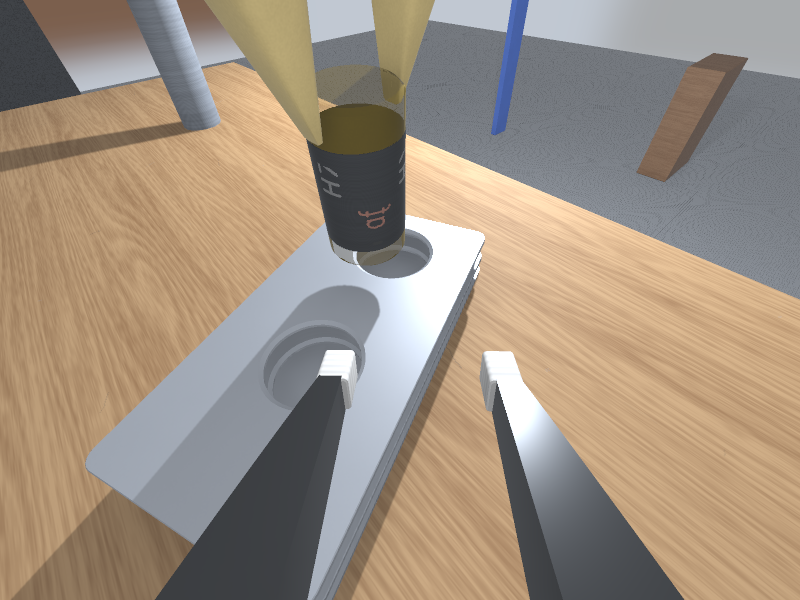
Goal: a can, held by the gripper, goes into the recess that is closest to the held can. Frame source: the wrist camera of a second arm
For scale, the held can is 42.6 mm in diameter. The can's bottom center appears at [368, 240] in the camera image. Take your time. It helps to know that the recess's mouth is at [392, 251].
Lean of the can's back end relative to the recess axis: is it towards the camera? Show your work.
Bottom at [368, 240]
50 mm back along its center line: [359, 161]
If it were straight, that would be at [357, 155]
The difference has a component of 5.5 px towards the camera
At about 0.97 px/mm, that's 5.5 / 0.97 = 5.7 mm
Its back end leans asin(5.7 / 50) = 7° that way, so its bottom points away from the camera
Answer: yes

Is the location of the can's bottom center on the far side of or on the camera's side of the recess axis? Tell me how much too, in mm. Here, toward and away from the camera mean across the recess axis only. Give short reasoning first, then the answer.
Bottom at [368, 240], recess at [392, 251]
Gap along the axis ≈ 19.1 mm
Pushed straight in, it lands at [371, 265]
Its miss has a component of 12.5 px towards the camera
Scale that way ≈ 1.03 px/mm
Offset = 12.5 / 1.03 = 12.1 mm
Answer: camera's side, 12.1 mm

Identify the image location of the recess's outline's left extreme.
[356, 254]

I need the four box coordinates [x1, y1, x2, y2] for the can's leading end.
[334, 218, 401, 265]

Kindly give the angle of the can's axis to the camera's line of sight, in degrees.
46 degrees

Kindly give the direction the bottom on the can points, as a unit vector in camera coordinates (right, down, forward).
[0.01, 0.60, 0.80]
